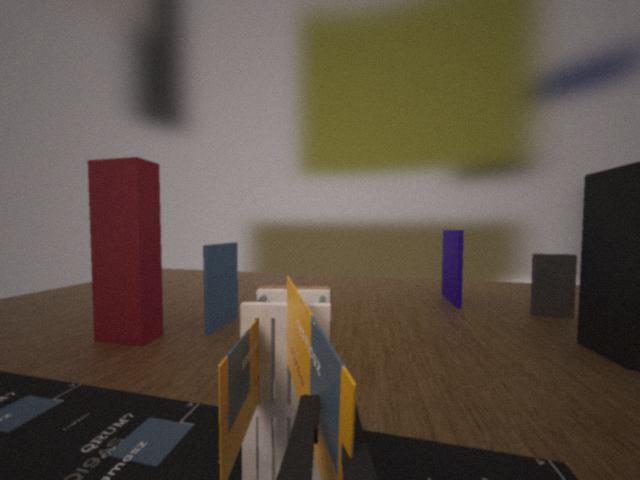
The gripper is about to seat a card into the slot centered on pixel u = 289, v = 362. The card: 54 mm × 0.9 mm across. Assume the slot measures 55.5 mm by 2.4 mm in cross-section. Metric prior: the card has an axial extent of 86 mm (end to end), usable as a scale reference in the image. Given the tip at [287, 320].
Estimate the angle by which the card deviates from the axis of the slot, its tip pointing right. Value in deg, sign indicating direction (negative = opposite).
-21
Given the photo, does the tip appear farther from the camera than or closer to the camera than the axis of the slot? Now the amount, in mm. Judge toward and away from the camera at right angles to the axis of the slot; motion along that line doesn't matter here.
27.6 mm closer
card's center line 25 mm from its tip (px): [297, 344]
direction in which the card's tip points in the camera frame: [-0.31, -0.16, 0.94]
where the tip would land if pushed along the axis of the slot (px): [289, 316]
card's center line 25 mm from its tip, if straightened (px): [279, 339]
